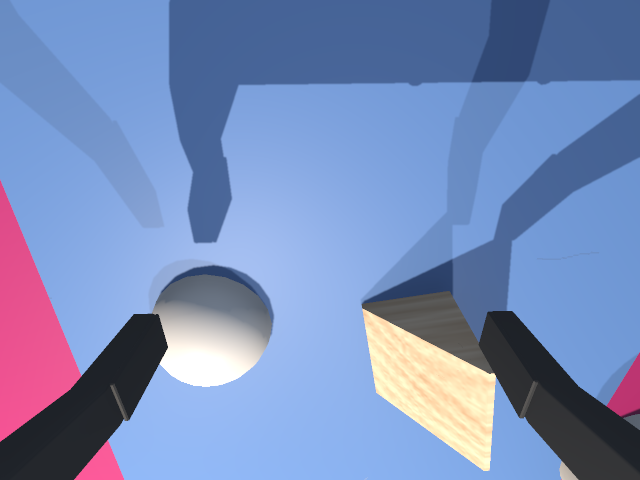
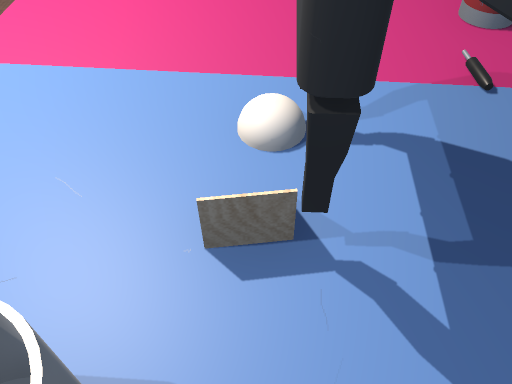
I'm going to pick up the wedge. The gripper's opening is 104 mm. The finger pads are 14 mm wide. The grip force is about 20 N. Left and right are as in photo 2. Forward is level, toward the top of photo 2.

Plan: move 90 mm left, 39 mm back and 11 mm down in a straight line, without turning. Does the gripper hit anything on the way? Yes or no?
Yes
